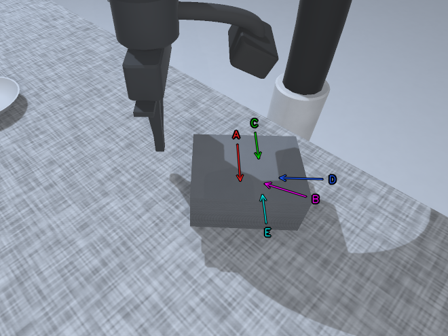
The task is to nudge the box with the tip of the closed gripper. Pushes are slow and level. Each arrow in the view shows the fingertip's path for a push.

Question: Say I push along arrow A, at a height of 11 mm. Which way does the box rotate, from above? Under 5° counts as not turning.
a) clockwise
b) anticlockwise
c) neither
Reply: c
